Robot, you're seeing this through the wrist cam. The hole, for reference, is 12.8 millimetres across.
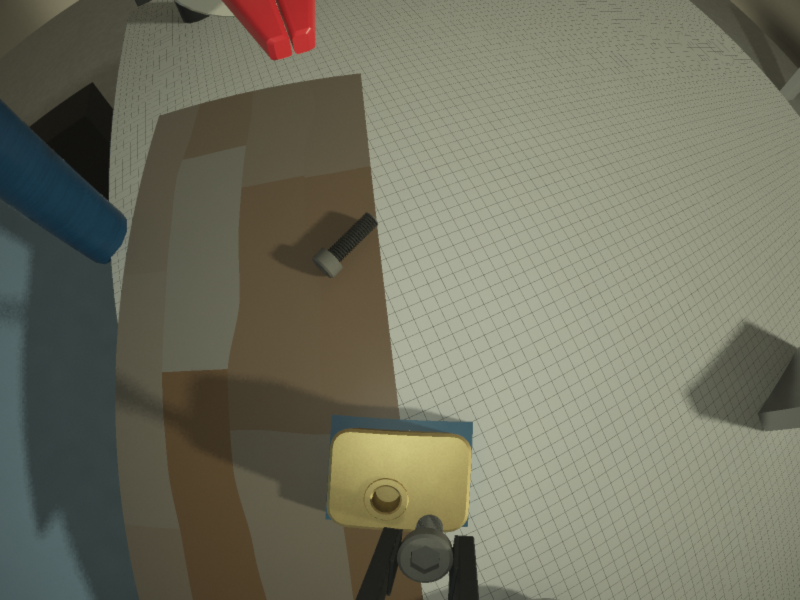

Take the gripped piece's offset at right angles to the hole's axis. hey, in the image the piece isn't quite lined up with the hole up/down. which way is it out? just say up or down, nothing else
down

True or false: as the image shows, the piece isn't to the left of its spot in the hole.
True

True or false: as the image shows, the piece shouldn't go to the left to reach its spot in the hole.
False

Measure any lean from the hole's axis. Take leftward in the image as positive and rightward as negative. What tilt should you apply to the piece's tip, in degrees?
6°

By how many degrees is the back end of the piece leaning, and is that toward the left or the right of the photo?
6°, toward the left.

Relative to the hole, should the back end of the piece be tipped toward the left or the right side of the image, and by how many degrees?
Toward the right side, 6 degrees
